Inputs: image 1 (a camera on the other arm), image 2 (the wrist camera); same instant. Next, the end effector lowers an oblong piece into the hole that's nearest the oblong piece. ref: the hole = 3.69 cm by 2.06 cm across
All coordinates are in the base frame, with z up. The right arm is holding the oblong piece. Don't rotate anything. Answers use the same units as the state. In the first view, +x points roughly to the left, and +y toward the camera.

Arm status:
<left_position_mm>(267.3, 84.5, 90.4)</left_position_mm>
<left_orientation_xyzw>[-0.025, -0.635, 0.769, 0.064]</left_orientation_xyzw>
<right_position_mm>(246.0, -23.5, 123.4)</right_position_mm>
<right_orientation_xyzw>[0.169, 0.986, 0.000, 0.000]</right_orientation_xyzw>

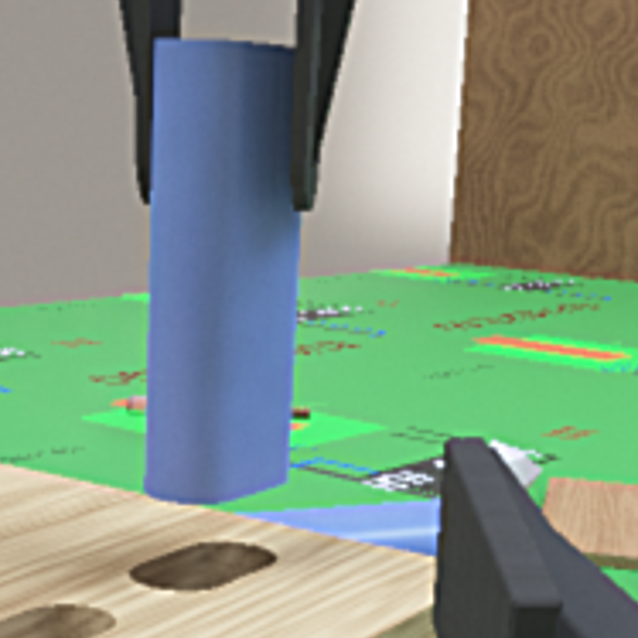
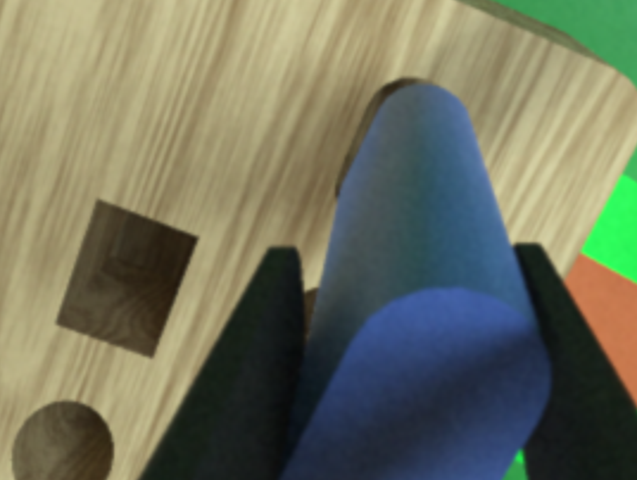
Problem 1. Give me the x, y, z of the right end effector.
(246.0, -23.5, 123.4)
